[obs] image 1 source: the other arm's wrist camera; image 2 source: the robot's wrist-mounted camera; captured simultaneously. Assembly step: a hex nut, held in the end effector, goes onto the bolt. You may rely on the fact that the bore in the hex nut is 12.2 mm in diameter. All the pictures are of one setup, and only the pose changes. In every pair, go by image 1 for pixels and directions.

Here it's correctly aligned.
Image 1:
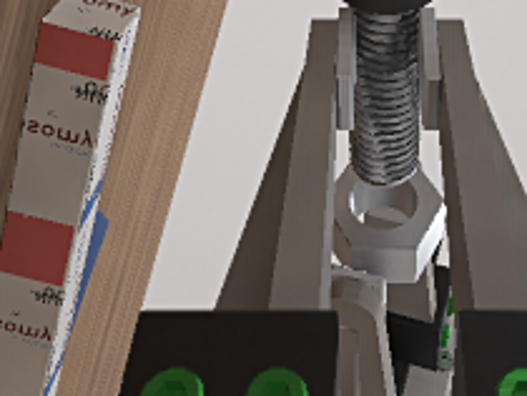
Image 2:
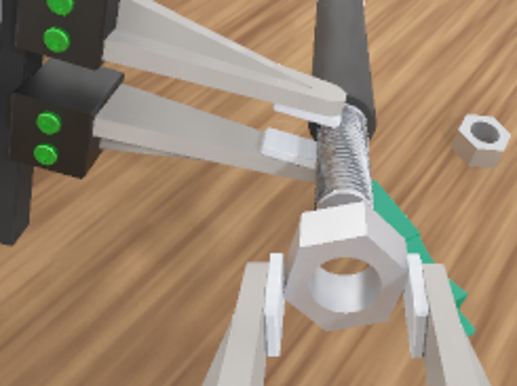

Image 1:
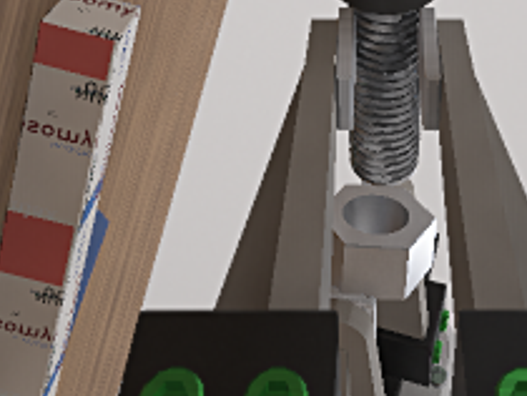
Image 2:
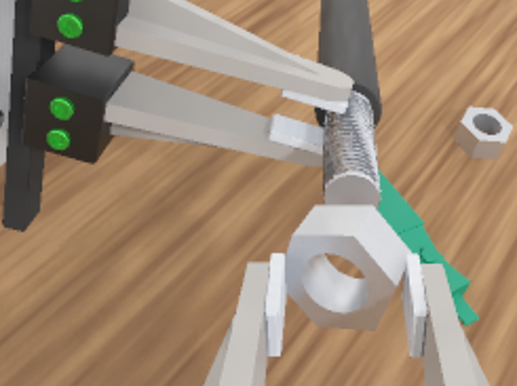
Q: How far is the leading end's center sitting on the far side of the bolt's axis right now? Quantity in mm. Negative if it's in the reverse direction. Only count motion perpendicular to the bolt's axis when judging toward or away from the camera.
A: 0.6
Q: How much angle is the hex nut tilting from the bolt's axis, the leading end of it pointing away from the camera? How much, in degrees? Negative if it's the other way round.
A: 20
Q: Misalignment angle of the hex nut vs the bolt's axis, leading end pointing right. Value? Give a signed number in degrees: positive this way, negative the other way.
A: 4
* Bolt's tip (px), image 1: (384, 160)
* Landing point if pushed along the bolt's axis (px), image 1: (376, 157)
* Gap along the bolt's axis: 15.4 mm

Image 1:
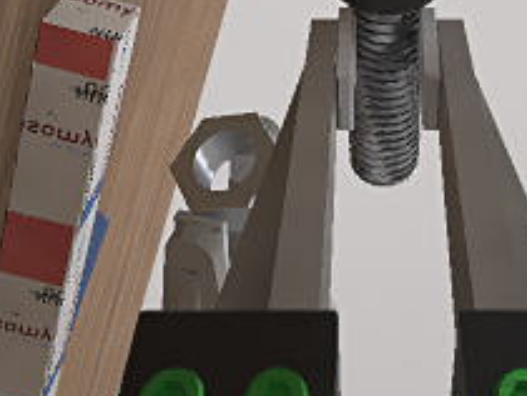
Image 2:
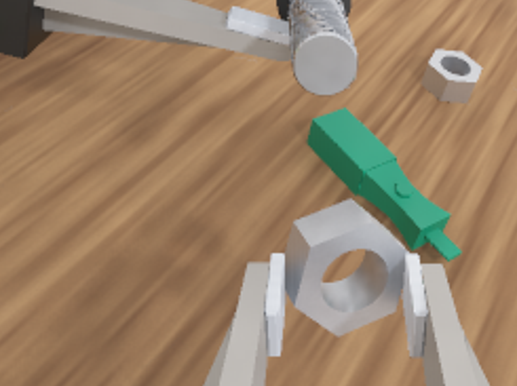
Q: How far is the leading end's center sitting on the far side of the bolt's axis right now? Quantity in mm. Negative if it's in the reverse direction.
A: 13.6
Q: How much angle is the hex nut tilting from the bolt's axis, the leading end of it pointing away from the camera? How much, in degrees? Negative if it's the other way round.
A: -12
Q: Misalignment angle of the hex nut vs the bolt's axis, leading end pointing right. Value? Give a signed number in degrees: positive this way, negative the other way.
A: -12
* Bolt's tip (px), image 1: (384, 160)
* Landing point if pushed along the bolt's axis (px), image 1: (218, 116)
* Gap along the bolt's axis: 11.7 mm

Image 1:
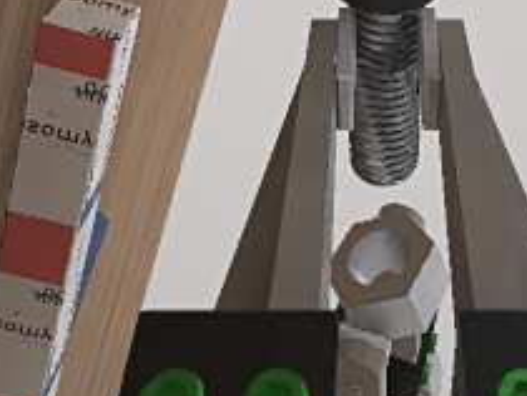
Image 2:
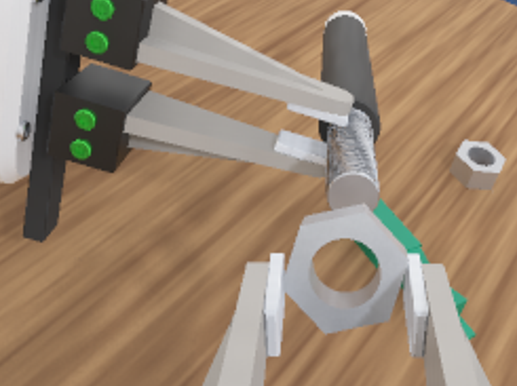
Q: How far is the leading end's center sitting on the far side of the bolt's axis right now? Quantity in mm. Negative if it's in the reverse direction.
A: -1.8
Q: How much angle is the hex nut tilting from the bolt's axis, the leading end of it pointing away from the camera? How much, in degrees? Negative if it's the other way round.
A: 8
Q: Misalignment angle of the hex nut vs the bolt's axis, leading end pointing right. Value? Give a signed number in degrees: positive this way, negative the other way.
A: -19
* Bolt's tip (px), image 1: (384, 160)
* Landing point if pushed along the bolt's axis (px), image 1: (380, 168)
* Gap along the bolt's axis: 24.6 mm

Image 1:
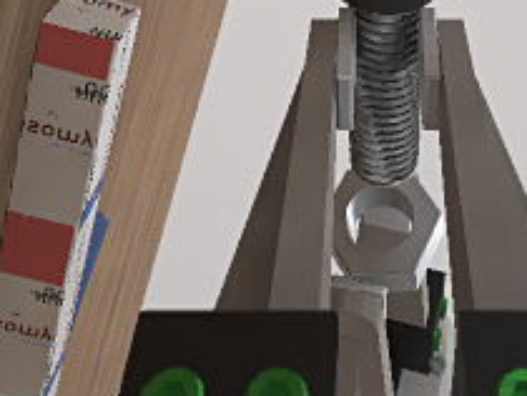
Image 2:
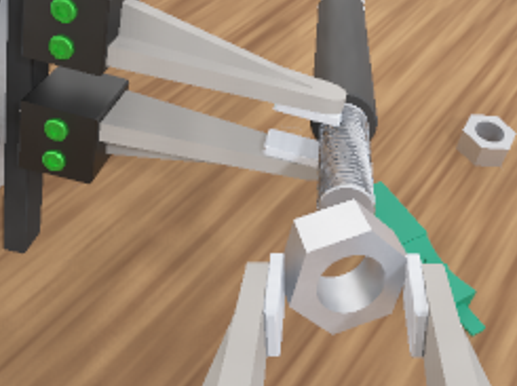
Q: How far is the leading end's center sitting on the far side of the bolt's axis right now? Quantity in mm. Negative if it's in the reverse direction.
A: -1.9
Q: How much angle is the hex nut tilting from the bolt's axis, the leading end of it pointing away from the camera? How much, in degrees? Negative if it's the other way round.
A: -14
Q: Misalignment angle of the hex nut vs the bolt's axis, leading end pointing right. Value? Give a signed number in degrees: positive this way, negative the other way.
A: -4
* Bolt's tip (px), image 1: (384, 160)
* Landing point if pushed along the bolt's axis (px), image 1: (380, 169)
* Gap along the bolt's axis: 12.8 mm

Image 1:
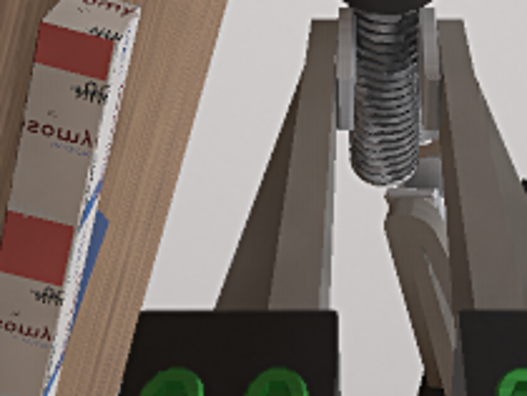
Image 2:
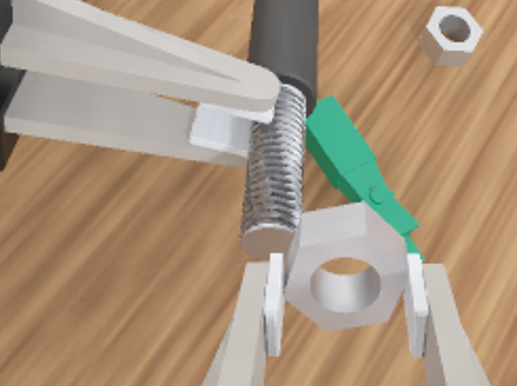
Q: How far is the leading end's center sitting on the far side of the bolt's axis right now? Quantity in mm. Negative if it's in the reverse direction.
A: 12.6
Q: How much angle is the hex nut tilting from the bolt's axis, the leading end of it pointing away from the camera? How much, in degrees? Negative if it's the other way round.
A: 5
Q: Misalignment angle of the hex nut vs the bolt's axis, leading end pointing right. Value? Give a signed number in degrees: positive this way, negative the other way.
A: -18
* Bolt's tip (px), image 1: (384, 160)
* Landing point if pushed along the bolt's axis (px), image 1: (425, 106)
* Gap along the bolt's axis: 3.5 mm
